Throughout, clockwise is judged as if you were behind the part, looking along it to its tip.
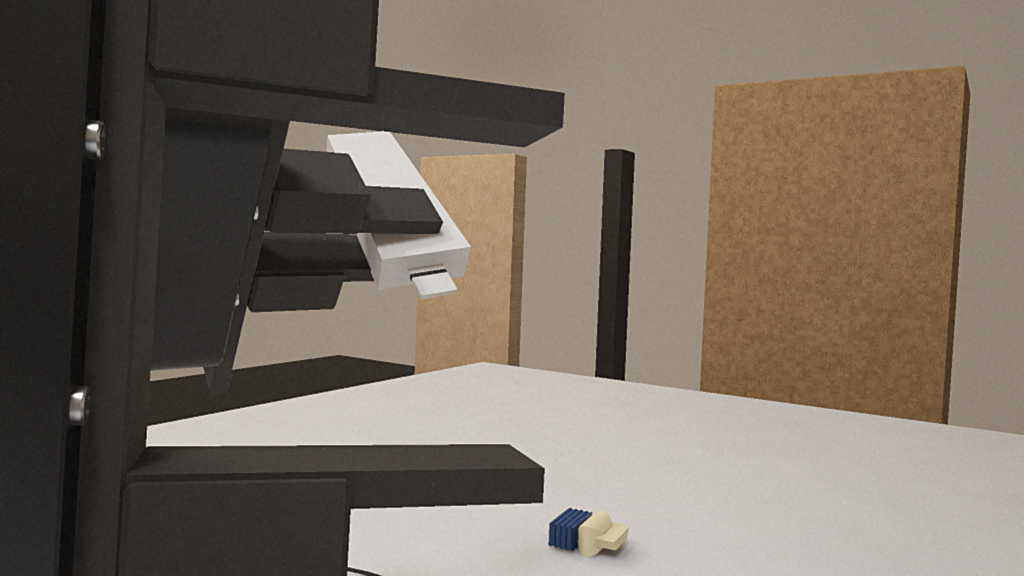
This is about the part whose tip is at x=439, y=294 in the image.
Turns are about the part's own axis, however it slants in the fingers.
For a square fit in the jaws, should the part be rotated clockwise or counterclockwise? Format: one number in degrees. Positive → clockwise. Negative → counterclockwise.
-10
